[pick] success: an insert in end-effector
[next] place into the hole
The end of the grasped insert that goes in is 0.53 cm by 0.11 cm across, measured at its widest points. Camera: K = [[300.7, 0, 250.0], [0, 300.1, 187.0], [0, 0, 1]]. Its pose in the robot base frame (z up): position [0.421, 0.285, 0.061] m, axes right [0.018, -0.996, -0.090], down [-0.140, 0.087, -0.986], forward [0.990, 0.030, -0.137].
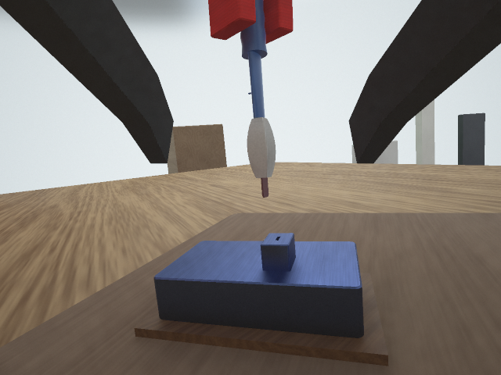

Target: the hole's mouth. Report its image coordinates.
(277, 238)
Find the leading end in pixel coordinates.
(265, 197)
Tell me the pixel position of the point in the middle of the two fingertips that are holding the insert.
(251, 34)
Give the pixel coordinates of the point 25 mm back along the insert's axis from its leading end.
(260, 138)
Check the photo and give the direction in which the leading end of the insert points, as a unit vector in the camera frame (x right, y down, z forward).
[0.08, 1.00, 0.05]
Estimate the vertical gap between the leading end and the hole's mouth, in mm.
18
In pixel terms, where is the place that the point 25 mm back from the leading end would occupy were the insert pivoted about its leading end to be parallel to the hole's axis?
(260, 137)
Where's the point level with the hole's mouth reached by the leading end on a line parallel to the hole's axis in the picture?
(268, 238)
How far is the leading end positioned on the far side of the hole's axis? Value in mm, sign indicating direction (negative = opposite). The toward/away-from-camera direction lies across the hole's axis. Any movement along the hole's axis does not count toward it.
1
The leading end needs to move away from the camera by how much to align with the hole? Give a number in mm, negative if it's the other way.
-1
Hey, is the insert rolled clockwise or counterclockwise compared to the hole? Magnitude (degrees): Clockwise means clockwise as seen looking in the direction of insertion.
Can't tell exactly from this view: somewhere between 26° clockwise and 11° counterclockwise. I'd look again from closer, or from another side.
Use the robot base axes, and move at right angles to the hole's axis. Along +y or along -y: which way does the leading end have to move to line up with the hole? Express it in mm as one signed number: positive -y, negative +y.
4
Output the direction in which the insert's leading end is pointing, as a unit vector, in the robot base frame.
[-0.09, 0.01, -1.00]
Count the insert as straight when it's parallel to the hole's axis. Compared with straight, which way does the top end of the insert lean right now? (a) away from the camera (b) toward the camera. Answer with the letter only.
a
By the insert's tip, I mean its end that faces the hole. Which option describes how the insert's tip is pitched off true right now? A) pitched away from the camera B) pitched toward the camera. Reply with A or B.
B
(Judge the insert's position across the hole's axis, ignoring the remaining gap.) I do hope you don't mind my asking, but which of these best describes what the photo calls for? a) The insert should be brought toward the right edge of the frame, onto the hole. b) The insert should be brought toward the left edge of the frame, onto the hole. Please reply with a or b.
a
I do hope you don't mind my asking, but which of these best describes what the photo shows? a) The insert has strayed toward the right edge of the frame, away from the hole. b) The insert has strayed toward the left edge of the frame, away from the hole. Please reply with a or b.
b
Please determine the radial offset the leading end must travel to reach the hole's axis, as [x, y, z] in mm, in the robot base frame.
[-1.6, -3.8, 0.0]
